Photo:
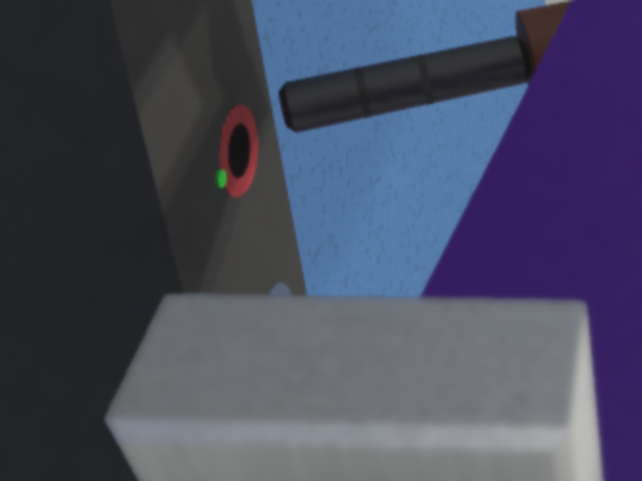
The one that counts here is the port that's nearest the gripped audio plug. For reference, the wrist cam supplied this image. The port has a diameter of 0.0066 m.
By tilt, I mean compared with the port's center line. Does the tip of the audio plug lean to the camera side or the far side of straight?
It leans to the camera side, by 17°.

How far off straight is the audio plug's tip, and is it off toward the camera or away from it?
17°, toward the camera

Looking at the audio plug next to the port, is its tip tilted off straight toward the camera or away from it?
Its tip is tilted off toward the camera.

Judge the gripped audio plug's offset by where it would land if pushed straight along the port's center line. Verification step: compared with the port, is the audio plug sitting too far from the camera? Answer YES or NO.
YES

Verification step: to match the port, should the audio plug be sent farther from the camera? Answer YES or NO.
NO

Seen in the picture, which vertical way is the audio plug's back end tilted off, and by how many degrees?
Up, 14°

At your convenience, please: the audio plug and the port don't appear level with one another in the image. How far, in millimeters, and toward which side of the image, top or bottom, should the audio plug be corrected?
Toward the bottom, 5 mm

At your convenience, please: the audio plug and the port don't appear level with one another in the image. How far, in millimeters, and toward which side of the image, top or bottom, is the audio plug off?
Toward the top, 5 mm

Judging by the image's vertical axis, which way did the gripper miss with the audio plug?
Up
